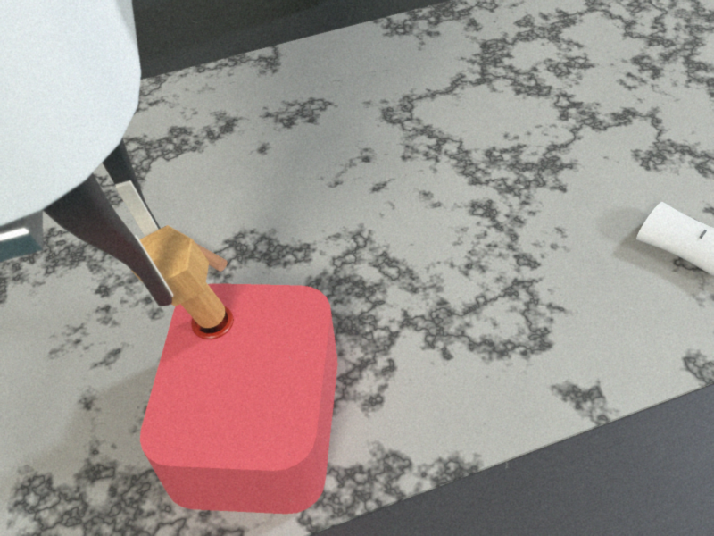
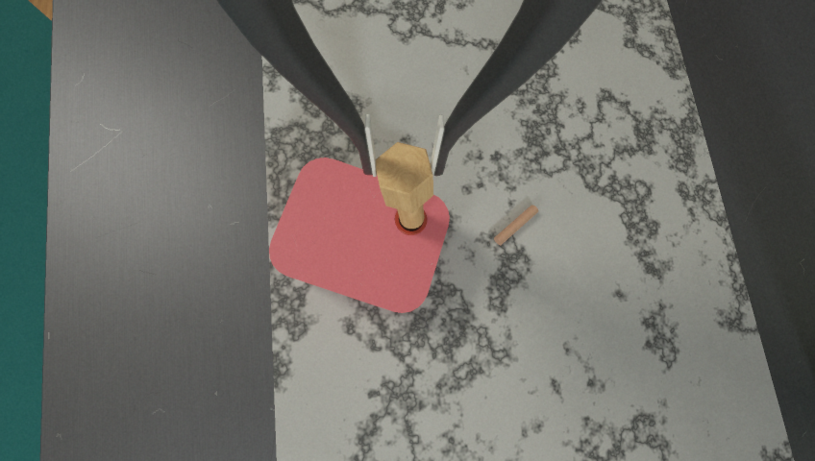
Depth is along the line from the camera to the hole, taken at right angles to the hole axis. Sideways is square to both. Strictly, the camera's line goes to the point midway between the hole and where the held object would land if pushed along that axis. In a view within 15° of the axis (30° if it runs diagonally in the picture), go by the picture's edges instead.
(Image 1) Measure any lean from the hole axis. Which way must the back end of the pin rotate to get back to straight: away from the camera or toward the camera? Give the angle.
Away from the camera, 10°
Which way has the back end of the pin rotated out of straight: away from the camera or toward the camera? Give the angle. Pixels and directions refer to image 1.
Toward the camera, 10°
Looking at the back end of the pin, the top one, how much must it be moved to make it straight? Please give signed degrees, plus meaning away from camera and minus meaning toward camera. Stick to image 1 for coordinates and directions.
+10°
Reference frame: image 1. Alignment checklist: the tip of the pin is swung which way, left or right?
right
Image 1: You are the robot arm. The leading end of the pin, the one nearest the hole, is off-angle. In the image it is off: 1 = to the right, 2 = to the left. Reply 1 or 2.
1
